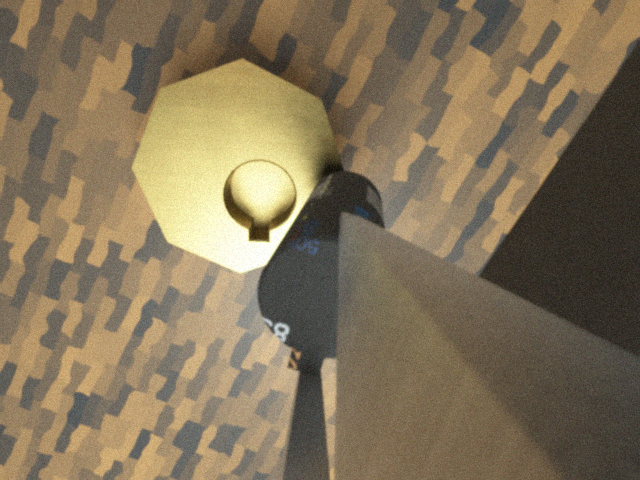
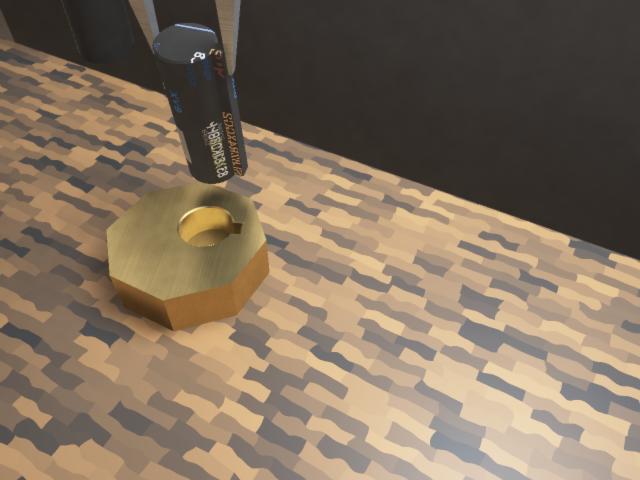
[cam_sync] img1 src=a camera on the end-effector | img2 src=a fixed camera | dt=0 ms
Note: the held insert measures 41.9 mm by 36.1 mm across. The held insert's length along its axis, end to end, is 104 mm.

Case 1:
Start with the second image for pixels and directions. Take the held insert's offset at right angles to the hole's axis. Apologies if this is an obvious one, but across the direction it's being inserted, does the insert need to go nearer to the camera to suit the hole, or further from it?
nearer
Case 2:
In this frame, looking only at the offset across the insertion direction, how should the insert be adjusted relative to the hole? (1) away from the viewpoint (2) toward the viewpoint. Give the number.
2
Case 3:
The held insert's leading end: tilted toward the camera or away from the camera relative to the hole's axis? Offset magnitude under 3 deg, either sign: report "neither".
away
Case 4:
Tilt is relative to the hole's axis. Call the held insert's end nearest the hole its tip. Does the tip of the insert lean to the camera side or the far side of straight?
It leans to the far side, by 9°.
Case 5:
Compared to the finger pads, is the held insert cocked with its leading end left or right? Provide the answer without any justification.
left
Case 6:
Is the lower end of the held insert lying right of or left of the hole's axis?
right
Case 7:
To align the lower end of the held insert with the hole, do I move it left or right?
left
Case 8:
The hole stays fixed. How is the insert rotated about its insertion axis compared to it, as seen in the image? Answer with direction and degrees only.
clockwise 11 degrees
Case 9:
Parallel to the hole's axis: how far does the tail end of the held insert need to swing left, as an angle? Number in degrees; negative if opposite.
-3
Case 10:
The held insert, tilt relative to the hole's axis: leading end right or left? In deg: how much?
right, 3 deg
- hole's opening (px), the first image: [260, 196]
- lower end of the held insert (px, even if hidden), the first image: [345, 207]
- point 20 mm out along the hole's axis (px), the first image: [256, 205]
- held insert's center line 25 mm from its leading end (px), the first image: [342, 221]
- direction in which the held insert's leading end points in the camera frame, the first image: [0.11, -0.31, 0.94]
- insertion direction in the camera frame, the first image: [-0.05, -0.31, 0.95]
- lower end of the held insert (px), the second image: [214, 165]
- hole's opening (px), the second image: [205, 225]
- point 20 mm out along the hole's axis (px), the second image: [201, 204]
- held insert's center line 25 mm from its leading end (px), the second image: [208, 140]
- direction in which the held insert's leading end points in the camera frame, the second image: [0.00, 0.55, 0.83]
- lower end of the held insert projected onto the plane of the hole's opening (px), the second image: [218, 183]
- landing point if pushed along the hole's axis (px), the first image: [341, 199]
